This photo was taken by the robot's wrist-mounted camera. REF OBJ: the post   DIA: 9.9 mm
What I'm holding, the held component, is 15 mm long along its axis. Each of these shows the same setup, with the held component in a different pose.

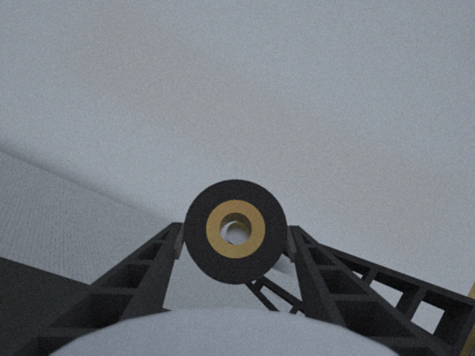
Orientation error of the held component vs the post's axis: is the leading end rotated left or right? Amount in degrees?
0°

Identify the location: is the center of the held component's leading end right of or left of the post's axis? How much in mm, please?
1.2 mm left

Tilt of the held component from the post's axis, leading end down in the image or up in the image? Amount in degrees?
0°
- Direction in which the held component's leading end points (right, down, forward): [-0.01, 0.33, 0.95]

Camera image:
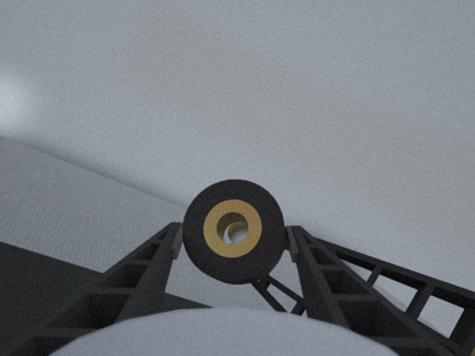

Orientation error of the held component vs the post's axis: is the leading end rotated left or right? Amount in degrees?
1° right

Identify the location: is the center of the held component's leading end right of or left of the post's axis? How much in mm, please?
0.4 mm right

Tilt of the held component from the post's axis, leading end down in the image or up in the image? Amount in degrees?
1° down
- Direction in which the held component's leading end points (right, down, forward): [0.16, 0.34, 0.93]
